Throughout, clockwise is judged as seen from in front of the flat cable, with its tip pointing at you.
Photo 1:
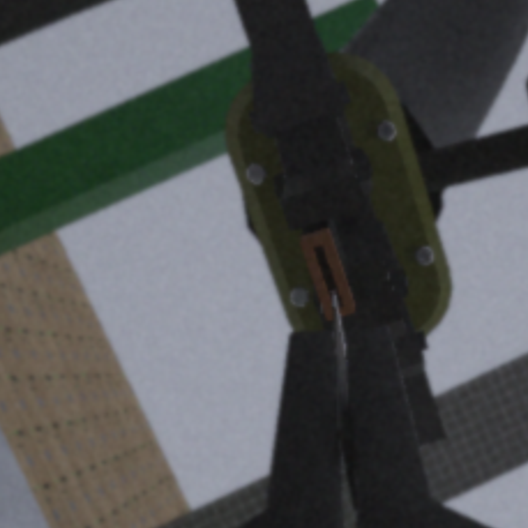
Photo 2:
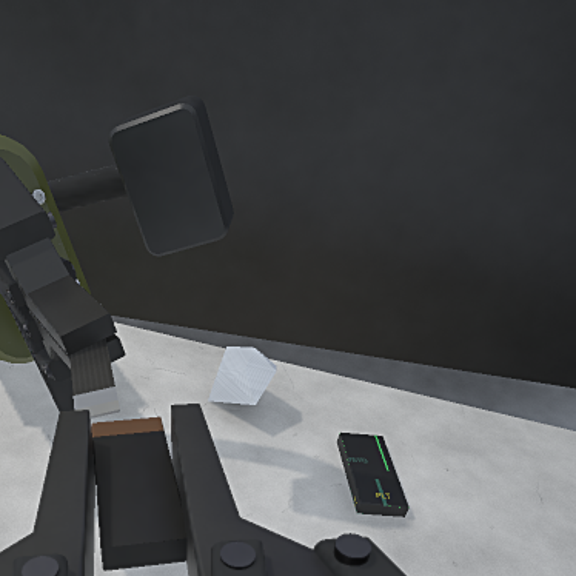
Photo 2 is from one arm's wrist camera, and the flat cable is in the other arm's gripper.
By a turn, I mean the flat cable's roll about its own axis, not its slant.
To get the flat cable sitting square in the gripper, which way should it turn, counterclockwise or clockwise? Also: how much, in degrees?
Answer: 7 degrees counterclockwise

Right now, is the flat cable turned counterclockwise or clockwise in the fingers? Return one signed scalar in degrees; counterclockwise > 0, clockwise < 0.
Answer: -7
